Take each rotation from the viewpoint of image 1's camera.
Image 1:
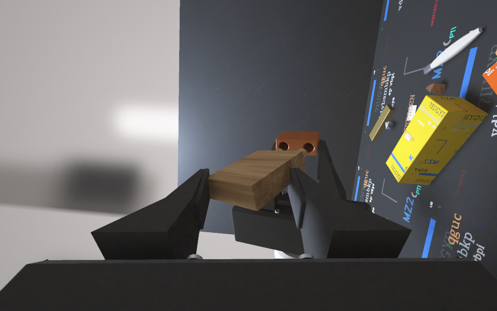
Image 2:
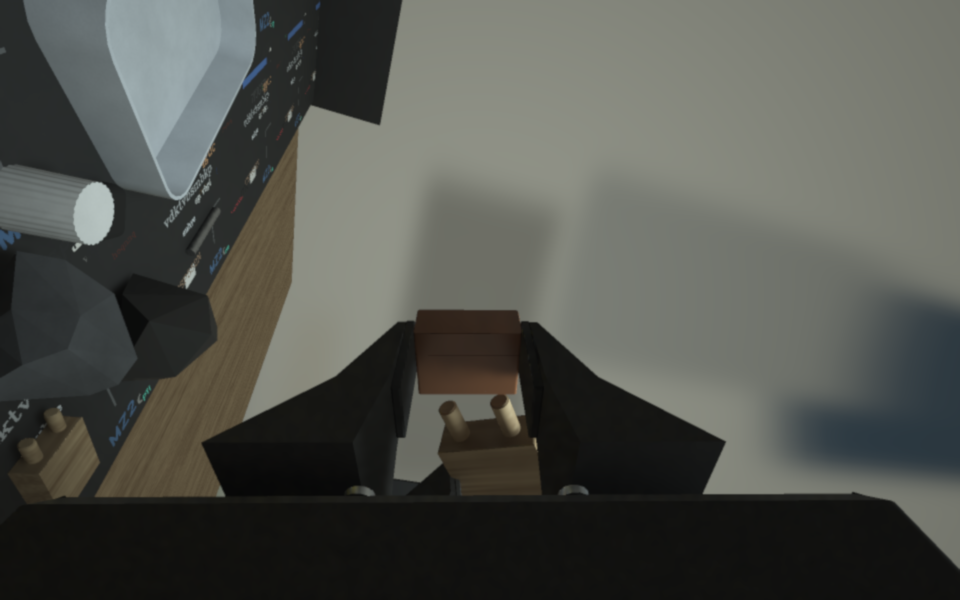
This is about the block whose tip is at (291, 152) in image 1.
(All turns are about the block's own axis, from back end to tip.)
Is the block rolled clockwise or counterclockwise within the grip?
counterclockwise
